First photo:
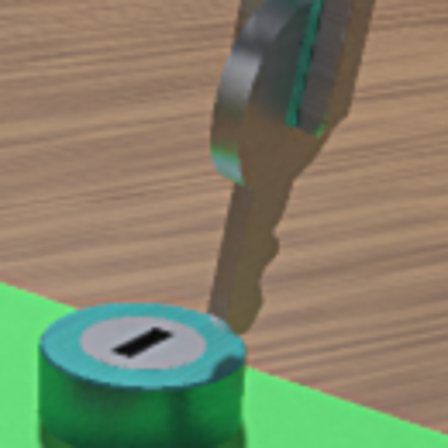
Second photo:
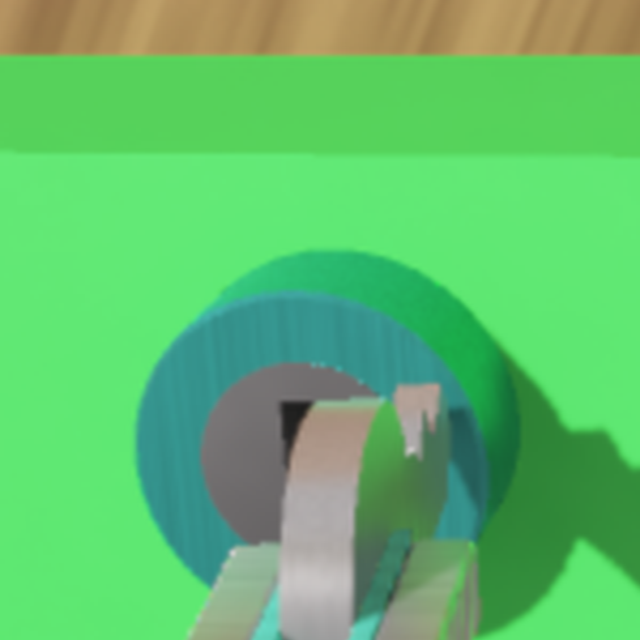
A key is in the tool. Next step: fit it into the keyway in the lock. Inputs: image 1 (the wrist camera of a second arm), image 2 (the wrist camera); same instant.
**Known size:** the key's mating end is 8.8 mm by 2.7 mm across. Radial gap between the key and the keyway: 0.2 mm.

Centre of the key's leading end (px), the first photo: (232, 329)
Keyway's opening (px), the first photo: (142, 342)
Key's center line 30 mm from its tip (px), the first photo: (285, 86)
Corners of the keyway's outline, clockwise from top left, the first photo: (108, 351), (155, 327), (176, 334), (130, 359)
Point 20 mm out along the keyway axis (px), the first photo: (150, 181)
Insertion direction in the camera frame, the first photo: [-0.02, 0.87, 0.49]
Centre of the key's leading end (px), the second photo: (427, 420)
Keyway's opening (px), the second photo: (308, 466)
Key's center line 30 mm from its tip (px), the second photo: (352, 605)
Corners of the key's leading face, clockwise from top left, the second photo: (405, 401), (447, 400), (450, 438), (408, 439)
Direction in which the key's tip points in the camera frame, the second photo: [0.00, -0.25, 0.97]
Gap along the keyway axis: 3.0 mm
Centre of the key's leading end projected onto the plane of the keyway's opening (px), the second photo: (440, 403)
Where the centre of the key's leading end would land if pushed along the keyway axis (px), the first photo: (231, 352)
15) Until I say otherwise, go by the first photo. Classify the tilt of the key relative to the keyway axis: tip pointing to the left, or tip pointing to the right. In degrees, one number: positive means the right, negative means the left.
-7
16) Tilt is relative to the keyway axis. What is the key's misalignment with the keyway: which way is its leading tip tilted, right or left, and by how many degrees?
Left, 7 degrees
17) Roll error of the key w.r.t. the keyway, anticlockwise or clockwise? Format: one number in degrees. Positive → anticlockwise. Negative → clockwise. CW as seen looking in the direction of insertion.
0
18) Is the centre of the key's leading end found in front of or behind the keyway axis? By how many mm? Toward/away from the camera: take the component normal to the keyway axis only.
In front, 1.4 mm
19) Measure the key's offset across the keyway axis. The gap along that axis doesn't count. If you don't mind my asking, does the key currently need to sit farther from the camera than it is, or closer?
farther
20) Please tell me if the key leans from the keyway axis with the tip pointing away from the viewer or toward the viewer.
Away
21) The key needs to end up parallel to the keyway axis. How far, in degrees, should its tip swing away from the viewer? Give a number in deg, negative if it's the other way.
-3
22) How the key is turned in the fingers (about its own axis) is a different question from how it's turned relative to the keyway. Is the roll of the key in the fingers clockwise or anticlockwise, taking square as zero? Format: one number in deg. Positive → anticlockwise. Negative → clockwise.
0
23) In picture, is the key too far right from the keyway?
Yes
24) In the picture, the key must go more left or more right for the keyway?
More left
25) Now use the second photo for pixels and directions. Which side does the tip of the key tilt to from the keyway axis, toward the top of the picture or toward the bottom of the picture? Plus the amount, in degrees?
Down, 2°
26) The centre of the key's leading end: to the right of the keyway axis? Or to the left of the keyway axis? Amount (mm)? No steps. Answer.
Right, 9.3 mm
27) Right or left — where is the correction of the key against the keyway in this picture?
Left
